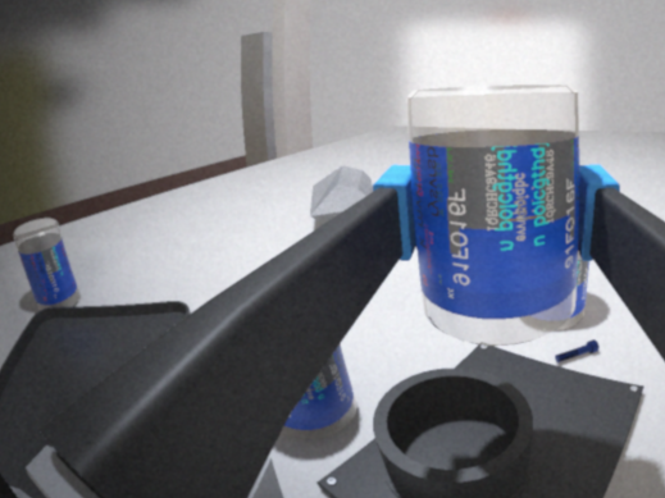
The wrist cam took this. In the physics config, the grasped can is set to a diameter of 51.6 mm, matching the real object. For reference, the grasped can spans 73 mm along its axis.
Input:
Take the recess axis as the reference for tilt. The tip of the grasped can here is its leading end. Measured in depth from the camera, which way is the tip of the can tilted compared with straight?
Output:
Toward the camera
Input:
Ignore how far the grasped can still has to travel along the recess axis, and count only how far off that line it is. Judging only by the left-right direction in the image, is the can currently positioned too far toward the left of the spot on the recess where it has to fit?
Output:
No
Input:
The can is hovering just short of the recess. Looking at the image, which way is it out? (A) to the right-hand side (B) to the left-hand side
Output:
A
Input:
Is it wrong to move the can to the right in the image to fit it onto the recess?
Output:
Yes
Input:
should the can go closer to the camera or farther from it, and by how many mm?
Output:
closer to the camera, 4.7 mm
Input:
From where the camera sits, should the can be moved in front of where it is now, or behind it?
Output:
in front
